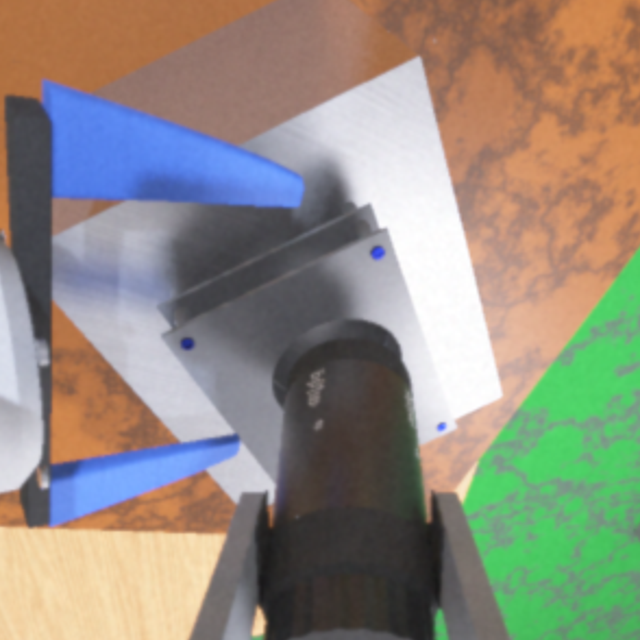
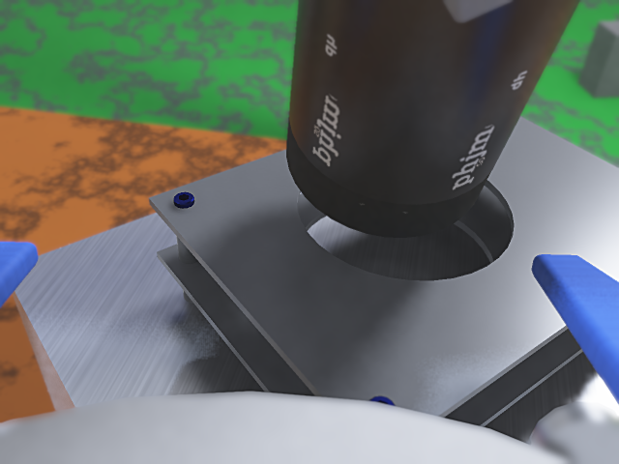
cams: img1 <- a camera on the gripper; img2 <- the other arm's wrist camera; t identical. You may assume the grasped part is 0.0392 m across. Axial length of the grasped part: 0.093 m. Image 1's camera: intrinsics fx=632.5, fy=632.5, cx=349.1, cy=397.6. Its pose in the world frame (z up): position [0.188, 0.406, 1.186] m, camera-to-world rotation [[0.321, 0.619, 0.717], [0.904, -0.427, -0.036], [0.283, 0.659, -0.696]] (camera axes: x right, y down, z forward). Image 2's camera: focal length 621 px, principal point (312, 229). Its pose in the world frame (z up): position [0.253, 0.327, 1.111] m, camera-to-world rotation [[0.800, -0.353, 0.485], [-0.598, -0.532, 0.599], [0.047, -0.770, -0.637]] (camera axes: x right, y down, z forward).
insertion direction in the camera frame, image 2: [-0.05, 0.77, 0.64]
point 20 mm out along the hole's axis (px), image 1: (356, 415)
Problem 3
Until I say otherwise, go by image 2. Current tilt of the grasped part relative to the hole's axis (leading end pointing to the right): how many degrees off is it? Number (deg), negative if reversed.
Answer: -6
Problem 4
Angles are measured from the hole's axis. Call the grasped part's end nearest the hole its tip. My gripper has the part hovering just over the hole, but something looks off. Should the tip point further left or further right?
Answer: Further right.
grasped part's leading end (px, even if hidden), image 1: (349, 384)
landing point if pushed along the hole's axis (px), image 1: (339, 360)
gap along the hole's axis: 12 mm
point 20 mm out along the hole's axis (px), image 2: (419, 123)
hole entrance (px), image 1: (339, 375)
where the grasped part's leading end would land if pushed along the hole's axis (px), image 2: (376, 209)
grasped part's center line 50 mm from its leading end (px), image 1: (349, 509)
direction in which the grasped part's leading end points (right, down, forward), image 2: [-0.09, 0.56, 0.83]
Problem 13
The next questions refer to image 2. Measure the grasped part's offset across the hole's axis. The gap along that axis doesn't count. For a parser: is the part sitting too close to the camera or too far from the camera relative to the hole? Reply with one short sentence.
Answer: It is too close to the camera.
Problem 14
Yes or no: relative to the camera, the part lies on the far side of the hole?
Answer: No
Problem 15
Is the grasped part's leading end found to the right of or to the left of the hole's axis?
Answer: left
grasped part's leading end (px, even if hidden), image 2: (383, 160)
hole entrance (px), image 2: (404, 205)
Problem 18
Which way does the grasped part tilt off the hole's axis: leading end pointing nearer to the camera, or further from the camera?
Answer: further
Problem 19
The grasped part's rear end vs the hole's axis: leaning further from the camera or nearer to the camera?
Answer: nearer
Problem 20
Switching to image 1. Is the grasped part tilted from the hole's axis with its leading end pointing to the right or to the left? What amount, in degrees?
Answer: right, 15°
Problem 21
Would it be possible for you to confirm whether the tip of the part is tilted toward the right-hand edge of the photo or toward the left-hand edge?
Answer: It is tilted toward the right-hand edge.
